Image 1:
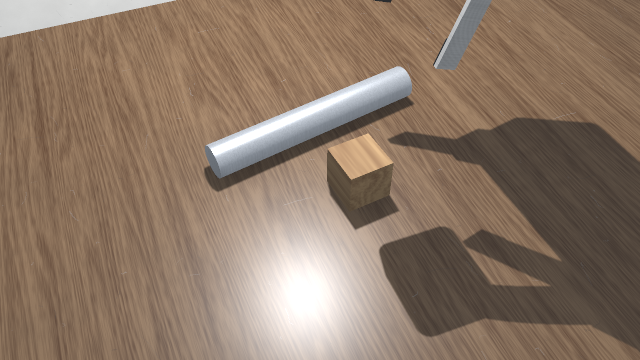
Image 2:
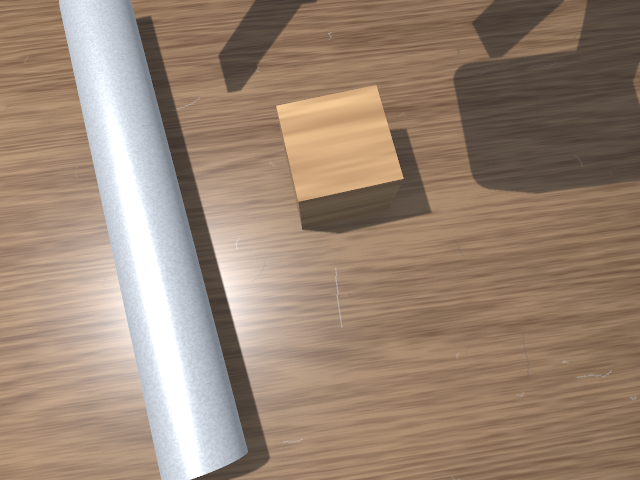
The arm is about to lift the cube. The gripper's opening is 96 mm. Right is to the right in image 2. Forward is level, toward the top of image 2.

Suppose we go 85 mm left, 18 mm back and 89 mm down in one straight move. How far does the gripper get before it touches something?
All the way
